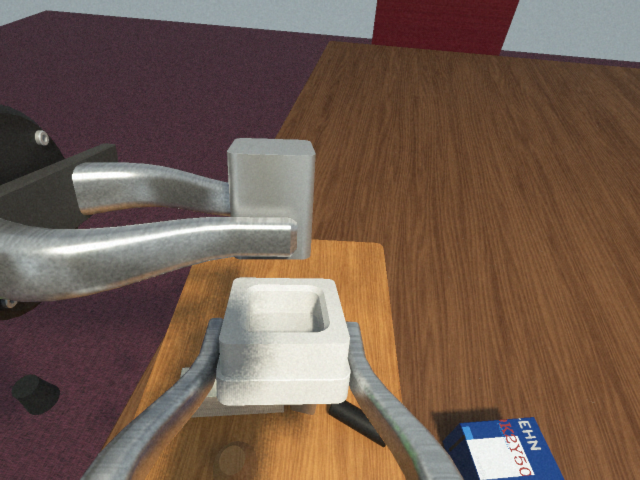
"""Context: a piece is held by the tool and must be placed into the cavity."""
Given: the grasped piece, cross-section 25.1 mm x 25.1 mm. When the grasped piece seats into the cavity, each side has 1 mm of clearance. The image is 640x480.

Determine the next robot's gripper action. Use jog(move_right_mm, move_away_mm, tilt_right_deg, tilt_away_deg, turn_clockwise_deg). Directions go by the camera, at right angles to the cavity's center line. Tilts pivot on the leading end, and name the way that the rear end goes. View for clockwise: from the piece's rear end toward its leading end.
jog(5.1, -3.0, 1, 2, 0)
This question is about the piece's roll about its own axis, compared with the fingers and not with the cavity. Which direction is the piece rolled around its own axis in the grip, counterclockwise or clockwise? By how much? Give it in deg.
0°
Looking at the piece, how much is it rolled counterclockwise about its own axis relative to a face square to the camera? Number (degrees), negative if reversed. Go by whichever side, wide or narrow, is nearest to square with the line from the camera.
-1
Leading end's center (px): (272, 242)
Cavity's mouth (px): (285, 306)
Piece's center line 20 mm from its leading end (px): (272, 186)
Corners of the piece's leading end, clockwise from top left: (239, 227), (306, 228), (311, 259), (231, 259)
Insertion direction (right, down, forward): [-0.06, 0.92, 0.38]
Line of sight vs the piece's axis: 64°
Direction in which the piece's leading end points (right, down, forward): [-0.04, 0.91, 0.42]
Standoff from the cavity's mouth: 24 mm
